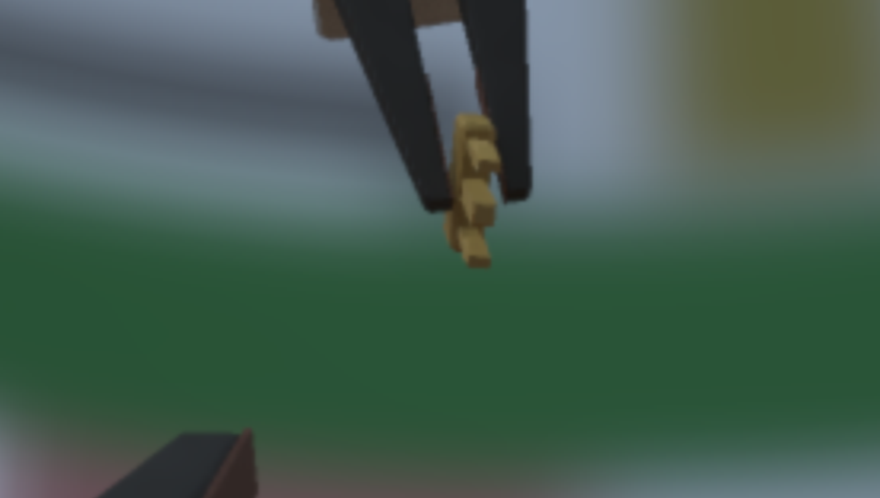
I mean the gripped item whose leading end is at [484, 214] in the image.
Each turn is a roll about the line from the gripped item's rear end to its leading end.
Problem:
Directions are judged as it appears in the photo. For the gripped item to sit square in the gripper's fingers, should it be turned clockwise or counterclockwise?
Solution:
counterclockwise
